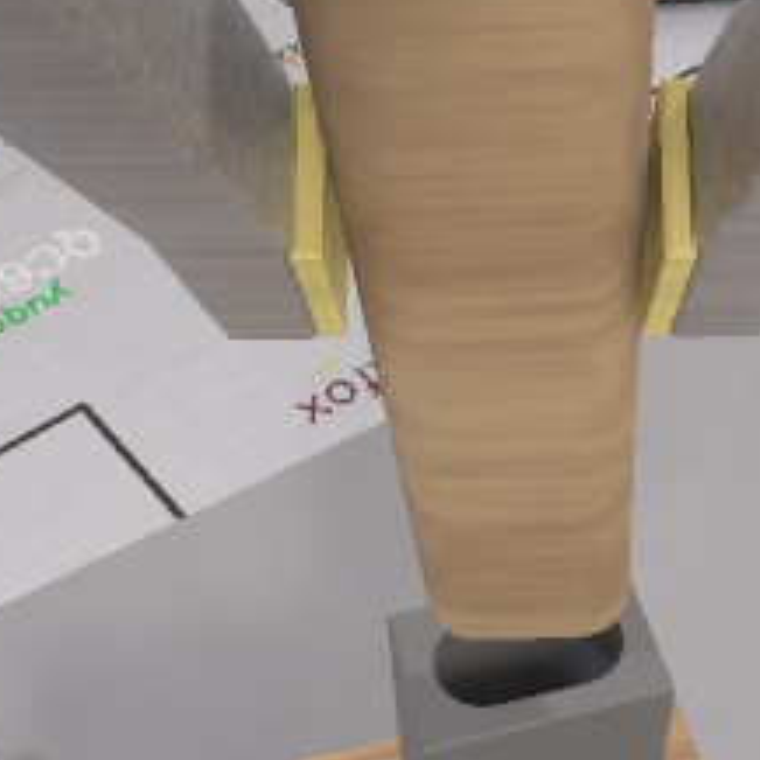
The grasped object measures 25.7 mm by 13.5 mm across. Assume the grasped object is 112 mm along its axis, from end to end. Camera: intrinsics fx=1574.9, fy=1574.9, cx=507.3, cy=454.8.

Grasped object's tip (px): (528, 589)
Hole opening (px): (528, 650)
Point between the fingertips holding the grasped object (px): (493, 260)
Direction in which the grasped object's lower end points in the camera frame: [0.05, 0.48, 0.87]
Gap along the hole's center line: 13.2 mm
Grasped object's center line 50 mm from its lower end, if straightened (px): (535, 314)
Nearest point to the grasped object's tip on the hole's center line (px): (530, 594)
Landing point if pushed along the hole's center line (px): (526, 645)

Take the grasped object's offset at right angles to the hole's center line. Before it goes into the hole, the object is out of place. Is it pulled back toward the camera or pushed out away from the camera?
Pushed out

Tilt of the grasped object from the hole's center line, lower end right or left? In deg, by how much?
Right, 3°

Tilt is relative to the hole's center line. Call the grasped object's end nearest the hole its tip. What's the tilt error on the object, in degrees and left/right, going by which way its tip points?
3° right

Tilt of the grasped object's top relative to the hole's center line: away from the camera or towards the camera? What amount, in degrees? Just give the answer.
Towards, 10°

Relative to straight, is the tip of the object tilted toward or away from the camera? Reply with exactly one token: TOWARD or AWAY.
AWAY

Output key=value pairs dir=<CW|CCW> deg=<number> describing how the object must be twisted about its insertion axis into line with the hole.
dir=CCW deg=15

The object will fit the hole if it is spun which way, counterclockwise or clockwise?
counterclockwise
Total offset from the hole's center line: 0.9 mm
